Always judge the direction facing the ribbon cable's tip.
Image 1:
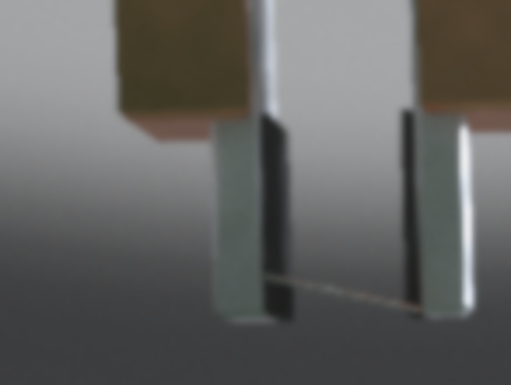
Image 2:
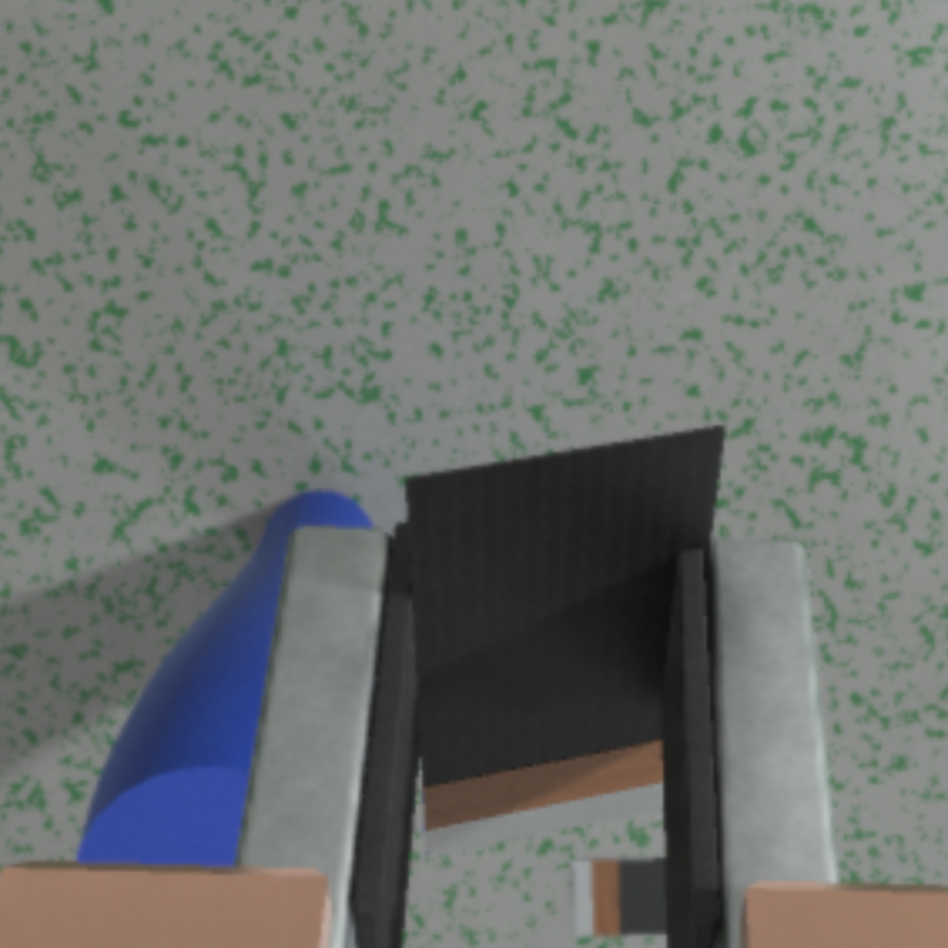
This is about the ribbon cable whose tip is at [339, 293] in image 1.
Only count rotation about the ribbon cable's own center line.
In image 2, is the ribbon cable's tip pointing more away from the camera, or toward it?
Away
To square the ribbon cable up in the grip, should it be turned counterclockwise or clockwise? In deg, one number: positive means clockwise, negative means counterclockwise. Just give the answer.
-14
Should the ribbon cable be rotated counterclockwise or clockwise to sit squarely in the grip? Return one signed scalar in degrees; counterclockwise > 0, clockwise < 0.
14
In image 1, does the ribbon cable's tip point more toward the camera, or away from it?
Toward
